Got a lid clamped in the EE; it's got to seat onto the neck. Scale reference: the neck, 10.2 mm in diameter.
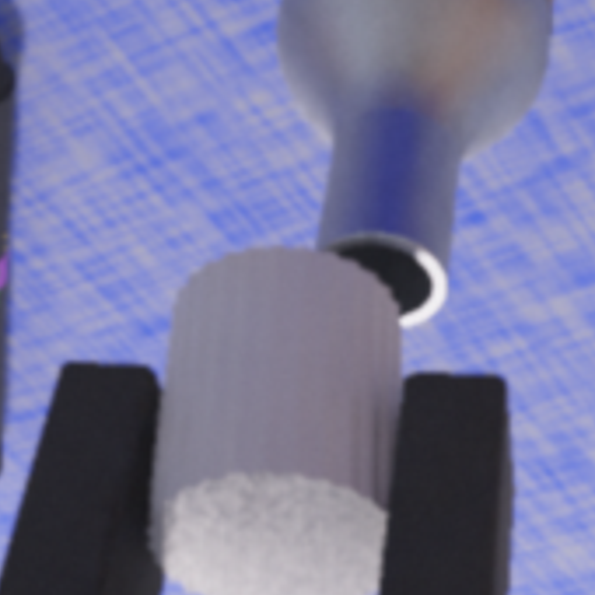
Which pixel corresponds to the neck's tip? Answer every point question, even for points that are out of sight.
x=378, y=283
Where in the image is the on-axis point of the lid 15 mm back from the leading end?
x=278, y=493
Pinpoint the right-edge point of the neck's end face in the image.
x=446, y=294
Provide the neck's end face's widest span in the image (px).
138 px
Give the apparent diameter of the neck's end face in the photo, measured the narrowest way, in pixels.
92 px
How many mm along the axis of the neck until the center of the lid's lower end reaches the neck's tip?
4.0 mm
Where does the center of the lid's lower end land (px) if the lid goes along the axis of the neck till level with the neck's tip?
x=294, y=283
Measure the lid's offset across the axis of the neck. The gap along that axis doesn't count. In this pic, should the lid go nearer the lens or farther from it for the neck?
Nearer
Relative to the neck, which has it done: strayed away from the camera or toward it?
away
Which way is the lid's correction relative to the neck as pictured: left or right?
Right
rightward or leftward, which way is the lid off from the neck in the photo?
leftward
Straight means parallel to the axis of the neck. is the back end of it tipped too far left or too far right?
right
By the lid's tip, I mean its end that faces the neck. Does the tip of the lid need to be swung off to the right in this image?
Yes.
